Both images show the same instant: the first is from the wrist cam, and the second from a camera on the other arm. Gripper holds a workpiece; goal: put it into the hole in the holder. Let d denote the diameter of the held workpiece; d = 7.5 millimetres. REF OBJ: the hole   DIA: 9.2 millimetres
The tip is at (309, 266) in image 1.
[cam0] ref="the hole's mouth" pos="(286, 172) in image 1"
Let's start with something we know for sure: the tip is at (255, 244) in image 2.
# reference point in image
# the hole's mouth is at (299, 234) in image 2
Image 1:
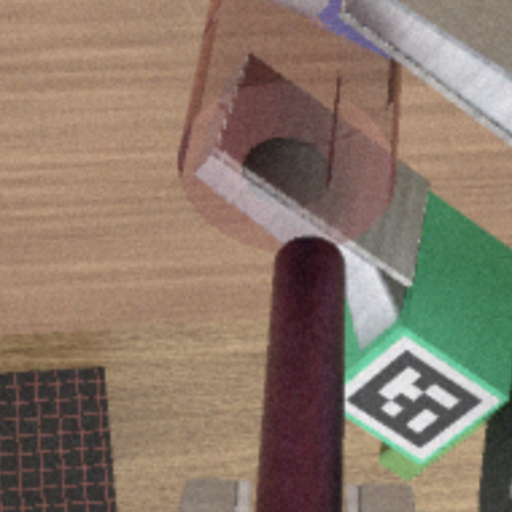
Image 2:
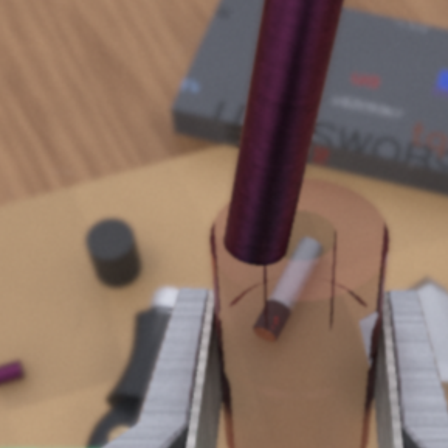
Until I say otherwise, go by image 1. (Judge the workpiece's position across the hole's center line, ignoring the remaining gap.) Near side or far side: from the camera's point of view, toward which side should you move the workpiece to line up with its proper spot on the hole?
Near side

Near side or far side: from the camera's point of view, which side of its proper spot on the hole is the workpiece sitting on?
Far side

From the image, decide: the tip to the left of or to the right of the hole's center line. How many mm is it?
right, 3.5 mm

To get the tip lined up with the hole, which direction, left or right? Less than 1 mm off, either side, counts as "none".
left

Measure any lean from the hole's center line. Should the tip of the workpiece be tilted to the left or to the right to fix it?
The tip should be tilted to the right.

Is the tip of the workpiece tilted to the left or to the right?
The tip is tilted to the left.

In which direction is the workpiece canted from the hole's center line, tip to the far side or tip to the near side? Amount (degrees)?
far side, 10.4°
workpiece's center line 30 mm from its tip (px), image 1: (301, 450)
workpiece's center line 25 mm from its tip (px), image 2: (294, 49)
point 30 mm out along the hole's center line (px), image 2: (302, 18)
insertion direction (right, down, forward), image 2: [-0.02, 0.74, 0.67]
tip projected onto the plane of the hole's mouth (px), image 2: (256, 274)
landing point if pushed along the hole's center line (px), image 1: (313, 233)

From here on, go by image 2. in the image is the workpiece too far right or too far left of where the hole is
too far left

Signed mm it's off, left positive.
5.3 mm
